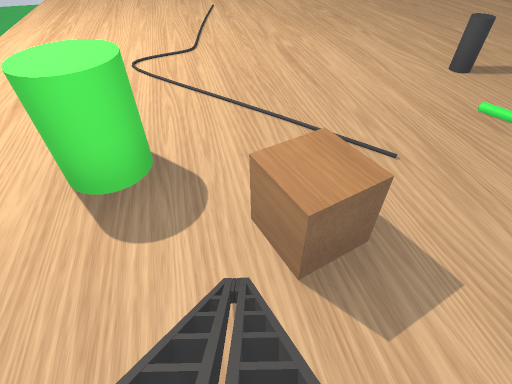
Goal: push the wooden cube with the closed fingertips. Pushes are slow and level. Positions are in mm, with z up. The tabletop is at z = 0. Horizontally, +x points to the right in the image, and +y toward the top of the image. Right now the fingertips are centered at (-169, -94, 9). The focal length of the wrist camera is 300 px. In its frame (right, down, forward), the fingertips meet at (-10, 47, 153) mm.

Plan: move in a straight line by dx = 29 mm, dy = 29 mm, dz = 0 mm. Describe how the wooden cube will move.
It slides along with almost no turn.

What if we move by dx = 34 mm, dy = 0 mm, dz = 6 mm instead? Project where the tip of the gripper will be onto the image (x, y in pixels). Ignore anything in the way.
(304, 277)

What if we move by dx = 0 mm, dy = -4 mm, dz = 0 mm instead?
(236, 291)
